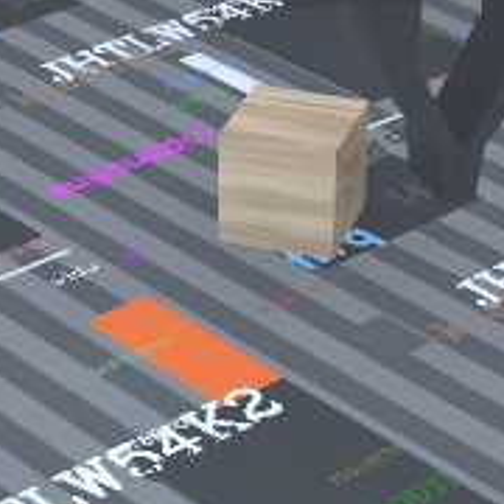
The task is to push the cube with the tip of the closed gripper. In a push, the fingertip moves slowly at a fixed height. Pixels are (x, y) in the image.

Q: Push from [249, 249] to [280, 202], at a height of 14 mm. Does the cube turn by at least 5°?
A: No.
